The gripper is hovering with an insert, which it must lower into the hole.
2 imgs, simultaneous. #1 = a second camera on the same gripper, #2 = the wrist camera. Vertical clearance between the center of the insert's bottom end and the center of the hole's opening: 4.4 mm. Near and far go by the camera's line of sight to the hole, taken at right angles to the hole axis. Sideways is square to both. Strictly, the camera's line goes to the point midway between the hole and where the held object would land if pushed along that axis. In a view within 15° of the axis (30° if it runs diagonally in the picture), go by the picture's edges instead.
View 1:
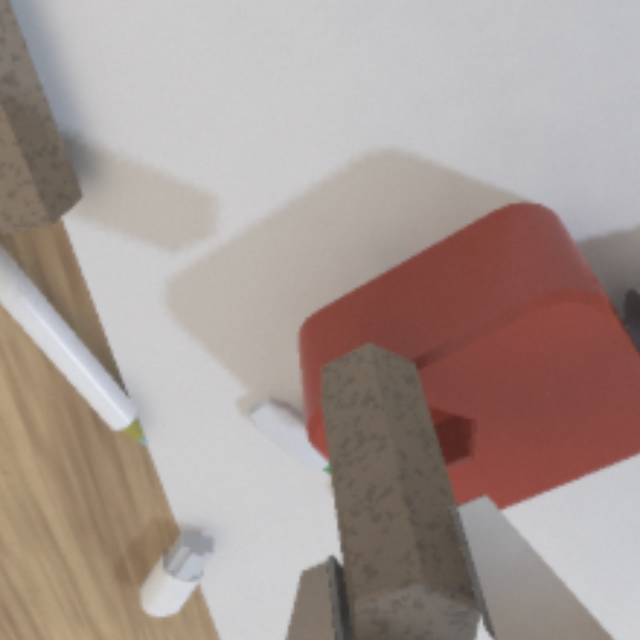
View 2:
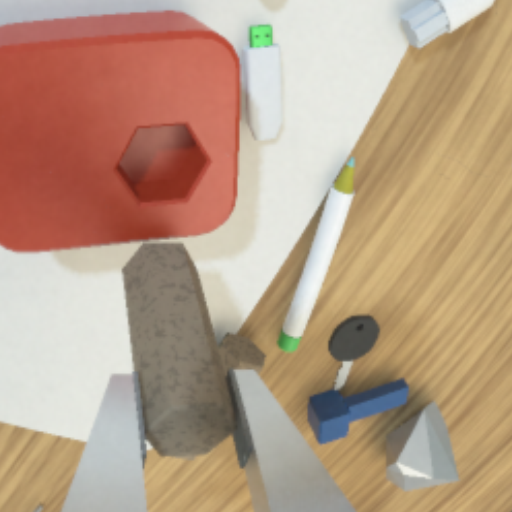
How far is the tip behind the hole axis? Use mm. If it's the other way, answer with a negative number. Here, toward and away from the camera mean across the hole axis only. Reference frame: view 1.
-30
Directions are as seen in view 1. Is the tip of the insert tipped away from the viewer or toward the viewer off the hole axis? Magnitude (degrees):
Away, 6°
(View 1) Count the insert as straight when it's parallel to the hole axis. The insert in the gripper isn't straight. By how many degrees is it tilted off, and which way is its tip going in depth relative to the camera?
6°, tip away from the camera
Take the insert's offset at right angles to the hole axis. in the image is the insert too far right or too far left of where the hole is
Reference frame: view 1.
too far left
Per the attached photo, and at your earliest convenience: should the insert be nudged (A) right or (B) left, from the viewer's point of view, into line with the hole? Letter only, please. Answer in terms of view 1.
A
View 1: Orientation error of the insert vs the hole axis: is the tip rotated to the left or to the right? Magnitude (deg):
Left, 1°
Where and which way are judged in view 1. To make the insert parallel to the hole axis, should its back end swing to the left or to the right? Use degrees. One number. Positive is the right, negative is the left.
-1
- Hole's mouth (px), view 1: (423, 445)
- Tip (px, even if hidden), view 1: (366, 382)
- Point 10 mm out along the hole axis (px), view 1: (431, 477)
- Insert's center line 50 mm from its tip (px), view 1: (405, 565)
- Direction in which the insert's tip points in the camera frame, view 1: [0.00, -0.56, 0.83]
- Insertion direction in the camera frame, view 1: [-0.01, -0.65, 0.76]
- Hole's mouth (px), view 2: (163, 165)
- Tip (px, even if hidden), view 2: (159, 267)
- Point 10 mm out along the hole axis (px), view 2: (170, 180)
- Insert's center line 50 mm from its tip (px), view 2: (183, 395)
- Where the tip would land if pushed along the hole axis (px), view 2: (156, 259)
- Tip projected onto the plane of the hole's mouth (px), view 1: (364, 369)
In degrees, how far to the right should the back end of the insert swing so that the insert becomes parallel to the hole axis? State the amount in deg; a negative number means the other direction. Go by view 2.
5
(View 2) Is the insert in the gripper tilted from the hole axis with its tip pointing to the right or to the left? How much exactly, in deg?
Right, 5°
